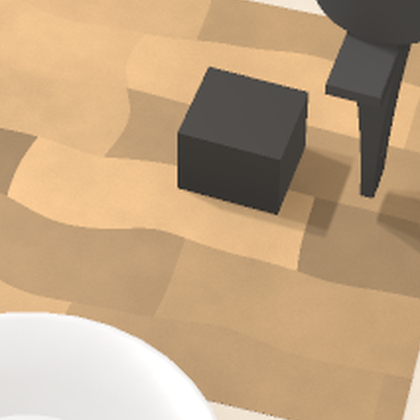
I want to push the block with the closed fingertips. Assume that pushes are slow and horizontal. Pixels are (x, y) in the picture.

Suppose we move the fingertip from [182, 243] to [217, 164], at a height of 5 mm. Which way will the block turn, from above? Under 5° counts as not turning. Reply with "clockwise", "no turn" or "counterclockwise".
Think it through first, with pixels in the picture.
In the picture, it goes mostly up.
The center of mass is at [243, 140]. Projected to the push's height, it's at [242, 159].
The push's line passes left of the center of mass.
Pushing up, left of the center of mass, turns it clockwise.
Answer: clockwise
